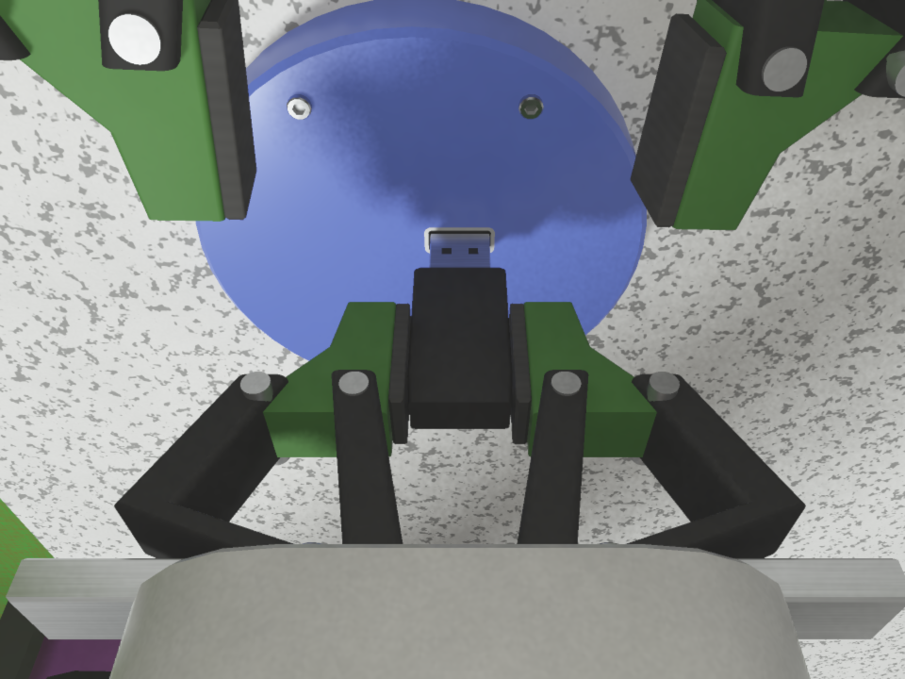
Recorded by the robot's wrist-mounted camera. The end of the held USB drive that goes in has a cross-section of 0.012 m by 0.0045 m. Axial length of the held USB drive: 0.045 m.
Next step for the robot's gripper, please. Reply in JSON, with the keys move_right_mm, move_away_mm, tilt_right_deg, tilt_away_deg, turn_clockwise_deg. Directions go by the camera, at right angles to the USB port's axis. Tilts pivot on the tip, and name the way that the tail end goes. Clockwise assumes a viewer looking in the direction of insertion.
{"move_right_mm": -0.1, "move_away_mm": -0.1, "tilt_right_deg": 0, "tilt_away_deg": 0, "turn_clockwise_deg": 0}
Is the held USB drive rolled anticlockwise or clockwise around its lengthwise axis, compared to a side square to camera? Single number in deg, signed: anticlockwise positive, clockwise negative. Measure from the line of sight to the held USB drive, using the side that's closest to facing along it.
0.0
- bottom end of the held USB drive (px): (459,241)
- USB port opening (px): (459,240)
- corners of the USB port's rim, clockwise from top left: (428,230), (491,230), (490,250), (428,250)
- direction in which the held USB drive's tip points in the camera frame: [0.00, -0.74, 0.68]
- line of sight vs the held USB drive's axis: 39.2°
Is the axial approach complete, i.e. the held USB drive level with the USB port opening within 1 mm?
yes
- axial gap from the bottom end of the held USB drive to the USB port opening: 0.2 mm
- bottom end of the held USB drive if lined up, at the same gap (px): (459,241)
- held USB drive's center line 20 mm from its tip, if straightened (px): (460,310)
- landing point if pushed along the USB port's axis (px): (459,241)
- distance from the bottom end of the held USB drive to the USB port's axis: 0.2 mm
